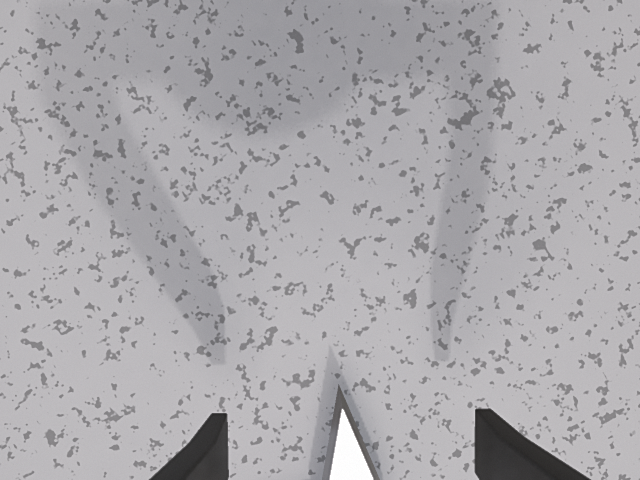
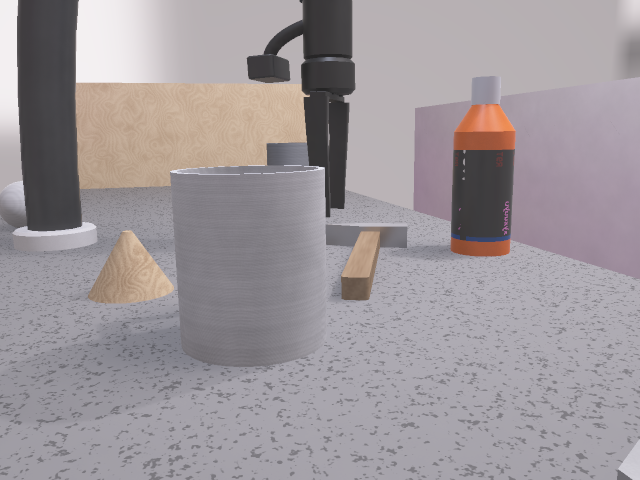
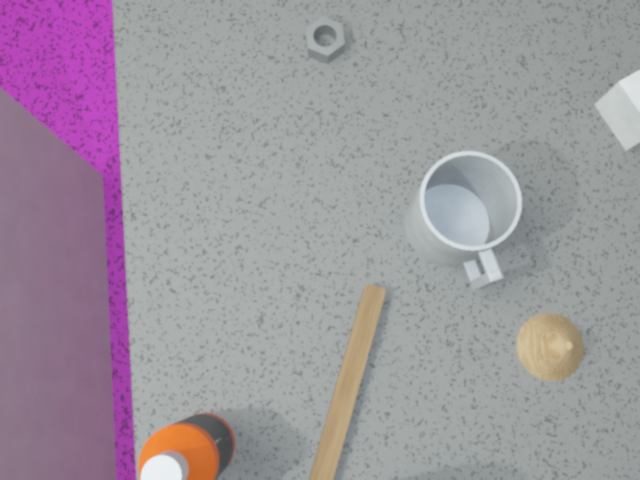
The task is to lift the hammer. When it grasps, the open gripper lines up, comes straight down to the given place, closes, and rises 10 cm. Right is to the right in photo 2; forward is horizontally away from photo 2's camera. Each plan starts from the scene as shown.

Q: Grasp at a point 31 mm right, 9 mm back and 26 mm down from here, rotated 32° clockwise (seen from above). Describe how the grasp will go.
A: It's held firmly, and lifts cleanly.

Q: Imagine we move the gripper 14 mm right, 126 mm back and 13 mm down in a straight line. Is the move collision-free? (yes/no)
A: yes

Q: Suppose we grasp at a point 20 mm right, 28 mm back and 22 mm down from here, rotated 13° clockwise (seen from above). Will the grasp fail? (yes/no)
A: yes

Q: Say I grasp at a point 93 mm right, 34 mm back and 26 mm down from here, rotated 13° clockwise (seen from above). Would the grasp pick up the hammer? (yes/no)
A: no

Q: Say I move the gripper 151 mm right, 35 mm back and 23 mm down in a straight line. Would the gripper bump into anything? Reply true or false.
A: true

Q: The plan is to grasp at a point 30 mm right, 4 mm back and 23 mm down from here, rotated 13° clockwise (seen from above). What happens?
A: It's held firmly, and lifts cleanly.

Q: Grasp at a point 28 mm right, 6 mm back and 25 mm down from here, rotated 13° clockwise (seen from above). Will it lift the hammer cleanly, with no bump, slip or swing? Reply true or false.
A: true

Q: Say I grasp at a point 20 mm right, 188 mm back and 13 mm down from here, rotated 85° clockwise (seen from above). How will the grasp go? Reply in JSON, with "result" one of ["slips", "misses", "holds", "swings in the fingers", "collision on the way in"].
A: {"result": "misses"}

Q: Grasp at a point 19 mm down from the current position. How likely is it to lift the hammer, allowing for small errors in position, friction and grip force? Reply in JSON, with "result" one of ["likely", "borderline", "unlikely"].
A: {"result": "borderline"}

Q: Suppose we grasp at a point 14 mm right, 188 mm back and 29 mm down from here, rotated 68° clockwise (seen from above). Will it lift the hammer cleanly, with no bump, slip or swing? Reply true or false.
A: false
